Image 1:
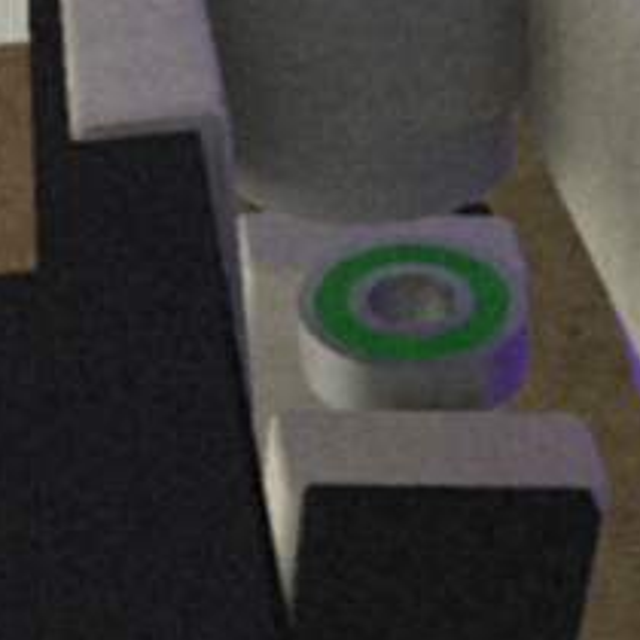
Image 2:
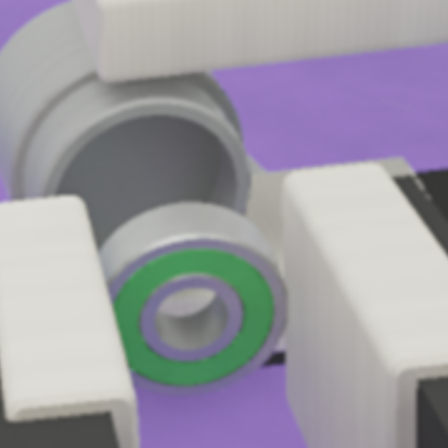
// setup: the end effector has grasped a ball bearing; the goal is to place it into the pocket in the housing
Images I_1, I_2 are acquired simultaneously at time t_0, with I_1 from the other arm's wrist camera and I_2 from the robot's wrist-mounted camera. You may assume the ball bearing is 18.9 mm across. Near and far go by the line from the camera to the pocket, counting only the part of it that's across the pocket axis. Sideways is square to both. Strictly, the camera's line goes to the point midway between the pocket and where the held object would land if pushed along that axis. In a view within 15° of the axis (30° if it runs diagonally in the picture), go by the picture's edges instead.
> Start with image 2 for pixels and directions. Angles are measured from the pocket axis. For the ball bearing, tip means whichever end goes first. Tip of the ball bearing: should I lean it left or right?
Left.
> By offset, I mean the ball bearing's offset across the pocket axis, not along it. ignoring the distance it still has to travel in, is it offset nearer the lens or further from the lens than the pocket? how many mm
further from the lens, 2.7 mm
